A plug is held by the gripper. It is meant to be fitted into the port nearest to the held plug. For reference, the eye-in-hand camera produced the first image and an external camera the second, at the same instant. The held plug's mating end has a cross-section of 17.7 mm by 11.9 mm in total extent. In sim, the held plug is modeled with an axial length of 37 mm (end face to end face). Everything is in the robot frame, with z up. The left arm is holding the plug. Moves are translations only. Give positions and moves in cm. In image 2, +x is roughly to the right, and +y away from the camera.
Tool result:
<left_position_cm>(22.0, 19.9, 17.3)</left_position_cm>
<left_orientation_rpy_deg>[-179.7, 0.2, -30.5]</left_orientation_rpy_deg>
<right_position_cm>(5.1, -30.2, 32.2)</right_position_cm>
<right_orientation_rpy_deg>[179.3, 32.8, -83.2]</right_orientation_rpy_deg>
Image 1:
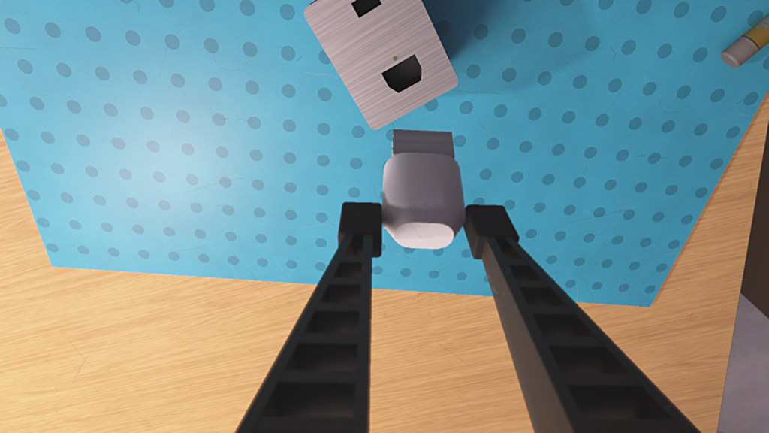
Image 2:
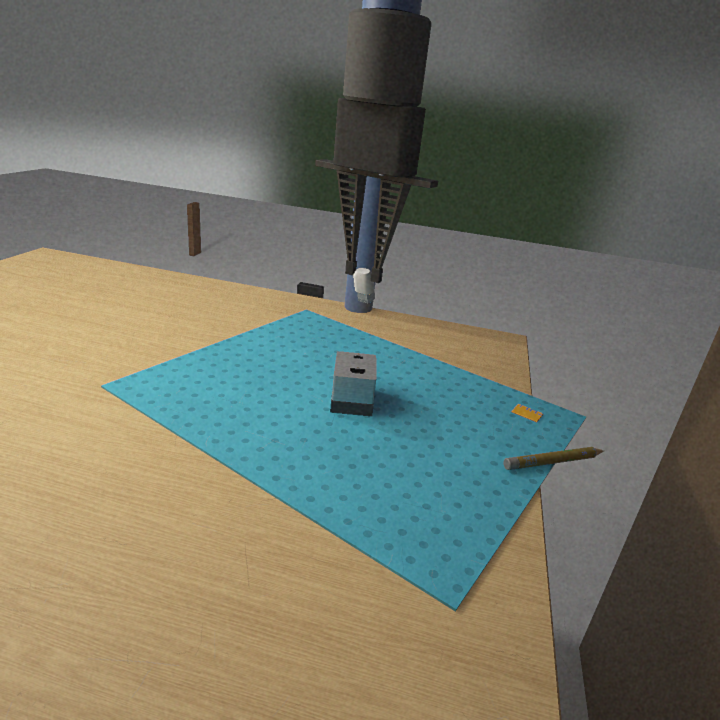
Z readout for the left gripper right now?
17.3
